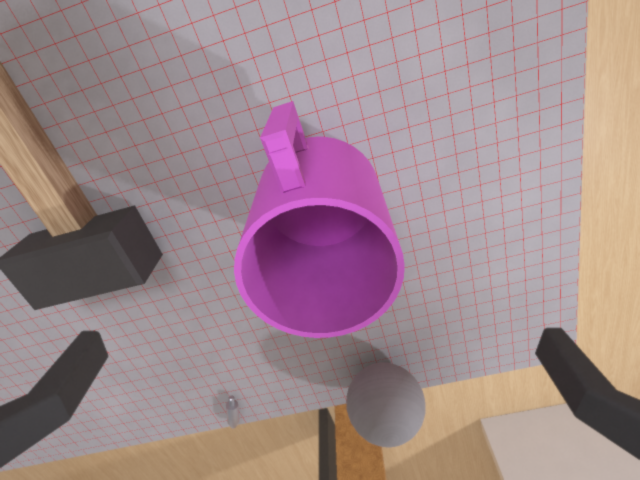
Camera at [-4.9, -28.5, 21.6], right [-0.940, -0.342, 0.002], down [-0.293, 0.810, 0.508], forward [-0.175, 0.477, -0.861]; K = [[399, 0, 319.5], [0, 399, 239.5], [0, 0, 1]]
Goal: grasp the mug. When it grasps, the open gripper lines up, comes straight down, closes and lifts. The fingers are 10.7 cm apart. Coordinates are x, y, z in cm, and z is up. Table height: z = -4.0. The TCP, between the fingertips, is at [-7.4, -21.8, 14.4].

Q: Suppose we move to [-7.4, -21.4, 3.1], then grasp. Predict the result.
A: It's held firmly, and lifts cleanly.
